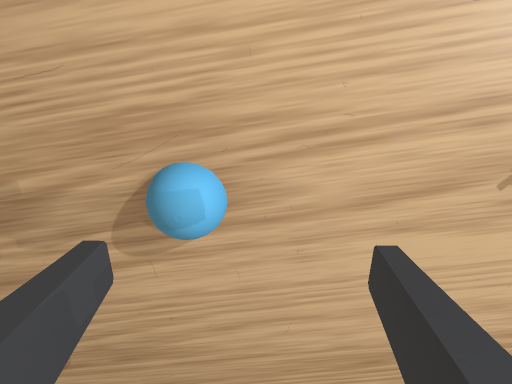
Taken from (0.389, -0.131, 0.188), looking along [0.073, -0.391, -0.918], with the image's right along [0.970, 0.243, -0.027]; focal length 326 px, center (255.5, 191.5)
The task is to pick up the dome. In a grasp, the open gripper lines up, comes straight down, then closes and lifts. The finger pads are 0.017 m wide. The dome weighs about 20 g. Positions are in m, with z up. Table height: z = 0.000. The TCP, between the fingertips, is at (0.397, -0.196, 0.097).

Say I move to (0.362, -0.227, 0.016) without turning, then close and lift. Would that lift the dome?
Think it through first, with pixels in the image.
Open fingertips: (107, 209) and (254, 211)
Their height above the table: 0.016 m
Way in: clear.
The fingers overlap it by 0.009 m from their tips.
They meet a corner or a slope.
That's too steep for friction to hold.
Answer: No
